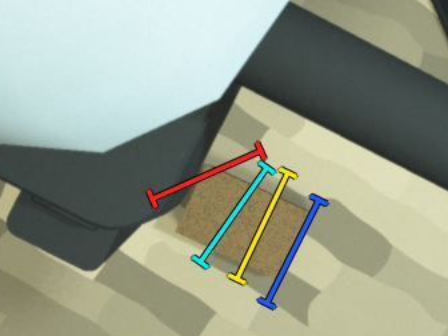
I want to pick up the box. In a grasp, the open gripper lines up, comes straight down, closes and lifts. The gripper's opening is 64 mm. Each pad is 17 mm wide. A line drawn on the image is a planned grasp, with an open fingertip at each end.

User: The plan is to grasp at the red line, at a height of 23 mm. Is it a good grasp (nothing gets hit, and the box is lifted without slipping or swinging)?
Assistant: No.
